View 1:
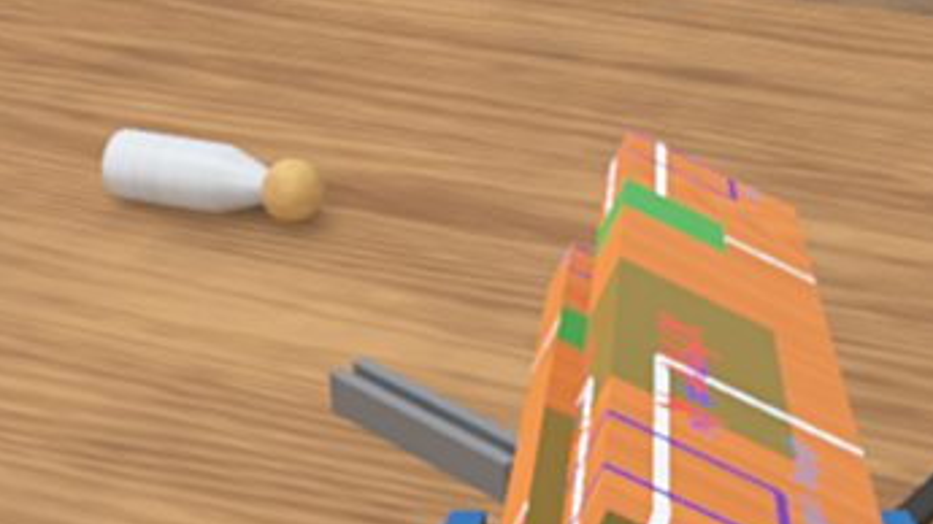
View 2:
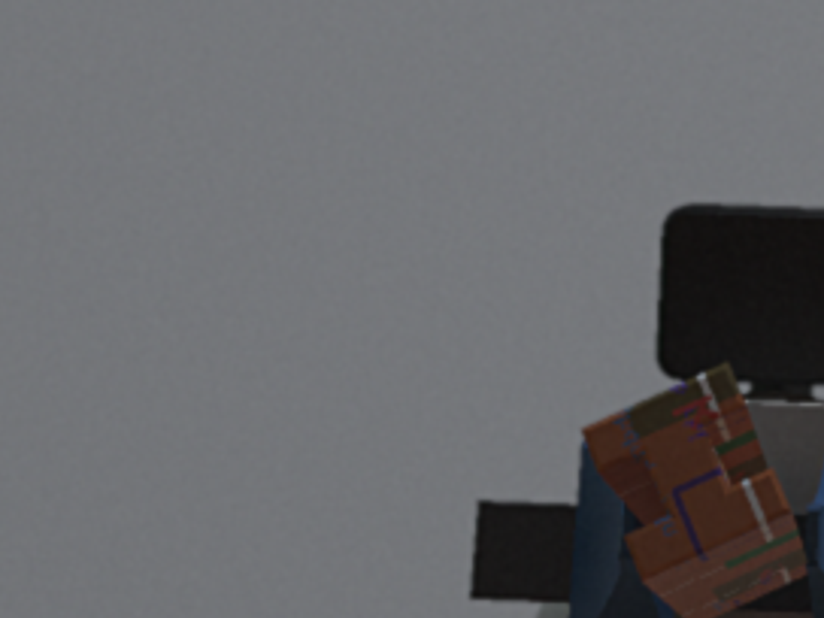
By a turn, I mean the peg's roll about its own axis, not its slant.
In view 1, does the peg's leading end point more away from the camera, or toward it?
Away
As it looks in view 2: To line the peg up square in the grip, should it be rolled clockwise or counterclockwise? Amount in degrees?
Clockwise, 27 degrees
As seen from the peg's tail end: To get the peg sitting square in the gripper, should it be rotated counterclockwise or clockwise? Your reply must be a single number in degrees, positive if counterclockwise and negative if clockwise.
27
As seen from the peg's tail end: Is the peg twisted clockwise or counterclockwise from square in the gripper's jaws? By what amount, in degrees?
Clockwise, 27 degrees
